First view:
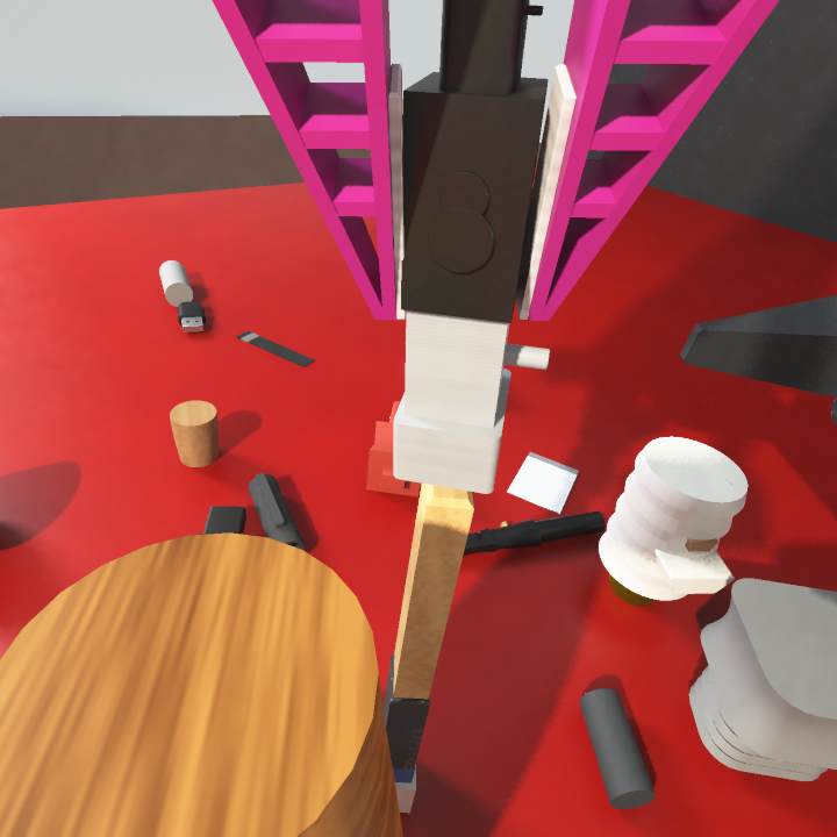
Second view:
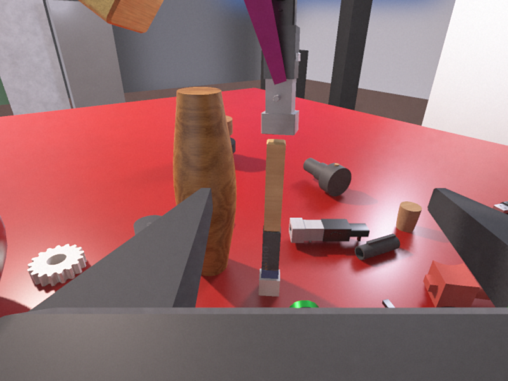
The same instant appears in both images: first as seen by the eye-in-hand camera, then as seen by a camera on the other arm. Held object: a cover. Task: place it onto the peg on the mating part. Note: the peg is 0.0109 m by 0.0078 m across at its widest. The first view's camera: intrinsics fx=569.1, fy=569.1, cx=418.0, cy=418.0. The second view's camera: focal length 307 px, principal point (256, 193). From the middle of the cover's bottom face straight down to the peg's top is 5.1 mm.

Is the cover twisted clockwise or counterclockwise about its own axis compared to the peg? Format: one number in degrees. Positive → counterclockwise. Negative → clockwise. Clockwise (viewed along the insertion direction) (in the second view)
-12
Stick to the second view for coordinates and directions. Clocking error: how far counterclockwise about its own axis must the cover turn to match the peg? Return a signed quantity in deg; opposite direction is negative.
12
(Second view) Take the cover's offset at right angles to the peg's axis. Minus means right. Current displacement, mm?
-1.9 mm
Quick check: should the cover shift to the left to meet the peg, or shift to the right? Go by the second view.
It should shift to the left.
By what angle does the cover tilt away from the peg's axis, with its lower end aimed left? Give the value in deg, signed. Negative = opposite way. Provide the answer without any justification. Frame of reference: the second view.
-2
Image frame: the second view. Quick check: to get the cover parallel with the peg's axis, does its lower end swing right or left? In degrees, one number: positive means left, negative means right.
2
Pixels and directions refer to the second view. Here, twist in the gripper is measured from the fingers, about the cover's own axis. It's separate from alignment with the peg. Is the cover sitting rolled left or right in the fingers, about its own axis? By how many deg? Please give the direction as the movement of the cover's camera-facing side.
Left, 12 degrees
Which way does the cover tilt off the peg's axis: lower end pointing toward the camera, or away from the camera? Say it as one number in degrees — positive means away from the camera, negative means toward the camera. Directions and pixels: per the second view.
-5
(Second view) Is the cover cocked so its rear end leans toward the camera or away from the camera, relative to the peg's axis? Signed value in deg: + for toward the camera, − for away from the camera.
-5
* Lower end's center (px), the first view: (451, 449)
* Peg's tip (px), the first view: (449, 480)
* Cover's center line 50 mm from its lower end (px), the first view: (479, 112)
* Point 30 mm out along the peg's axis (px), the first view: (481, 318)
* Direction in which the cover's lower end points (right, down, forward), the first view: [-0.03, 0.79, 0.61]
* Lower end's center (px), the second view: (280, 131)
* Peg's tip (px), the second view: (276, 140)
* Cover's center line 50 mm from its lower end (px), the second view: (282, 33)
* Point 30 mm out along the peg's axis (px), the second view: (279, 86)
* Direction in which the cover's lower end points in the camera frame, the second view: [0.01, 0.92, 0.39]
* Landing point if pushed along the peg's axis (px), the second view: (279, 140)
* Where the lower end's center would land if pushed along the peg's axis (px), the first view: (446, 472)
